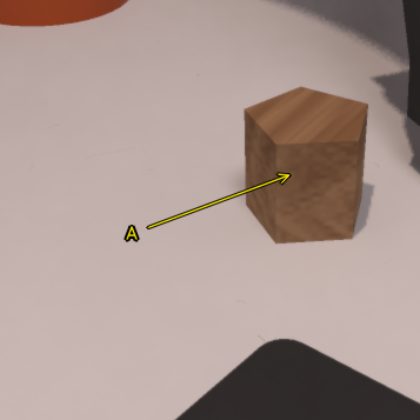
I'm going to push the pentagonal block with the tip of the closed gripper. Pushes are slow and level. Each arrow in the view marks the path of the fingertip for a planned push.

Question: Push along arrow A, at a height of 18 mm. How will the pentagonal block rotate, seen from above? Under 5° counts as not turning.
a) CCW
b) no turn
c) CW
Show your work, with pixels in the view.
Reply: The push goes from [148, 227] to [288, 175].
In the view, it goes mostly right.
The center of mass is at [308, 165].
The push's line passes through the center of mass.
Pushing right, through the center of mass, slides it with almost no turn.
Answer: b
